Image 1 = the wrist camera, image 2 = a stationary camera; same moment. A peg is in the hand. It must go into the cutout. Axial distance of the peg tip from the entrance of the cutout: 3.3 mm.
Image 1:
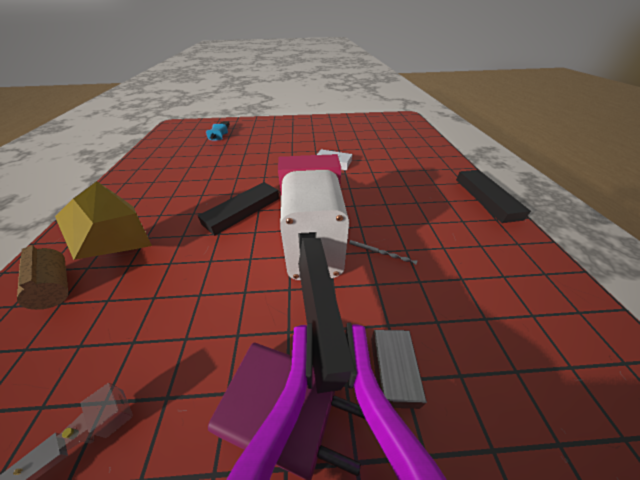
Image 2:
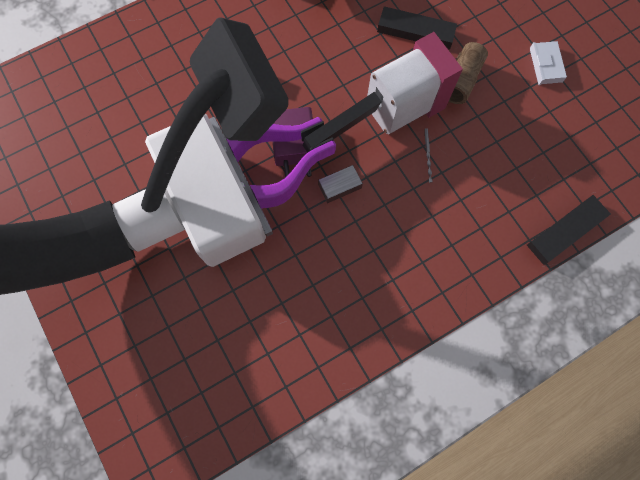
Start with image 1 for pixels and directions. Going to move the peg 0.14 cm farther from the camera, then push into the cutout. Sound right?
No. That move goes the wrong way. Tilt the peg's back end 5° left, pivoting on its tip. Roll it 11° counterclockwise, as seen from its back end. Move the peg 0.14 cm closer to the camera. Then guide it straight in.
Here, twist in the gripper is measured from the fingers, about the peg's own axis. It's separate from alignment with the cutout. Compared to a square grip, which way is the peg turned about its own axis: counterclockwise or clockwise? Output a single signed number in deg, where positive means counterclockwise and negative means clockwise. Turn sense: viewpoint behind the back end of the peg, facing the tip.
-11
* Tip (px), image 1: [309, 251]
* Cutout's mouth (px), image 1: [308, 246]
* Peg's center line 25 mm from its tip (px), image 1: [315, 285]
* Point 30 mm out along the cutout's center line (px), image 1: [311, 287]
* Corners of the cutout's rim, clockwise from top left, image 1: [297, 232], [317, 231], [317, 257], [300, 259]
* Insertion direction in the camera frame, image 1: [-0.08, -0.69, 0.72]
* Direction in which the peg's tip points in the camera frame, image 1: [-0.17, -0.68, 0.71]
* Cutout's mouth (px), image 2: [378, 98]
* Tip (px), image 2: [375, 101]
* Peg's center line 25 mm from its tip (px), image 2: [352, 116]
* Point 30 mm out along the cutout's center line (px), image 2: [348, 114]
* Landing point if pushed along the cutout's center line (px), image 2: [378, 99]
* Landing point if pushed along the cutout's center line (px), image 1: [308, 247]
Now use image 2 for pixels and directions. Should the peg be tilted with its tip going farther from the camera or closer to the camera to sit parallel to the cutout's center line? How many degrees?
2° closer
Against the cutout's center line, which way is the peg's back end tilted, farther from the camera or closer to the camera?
Closer
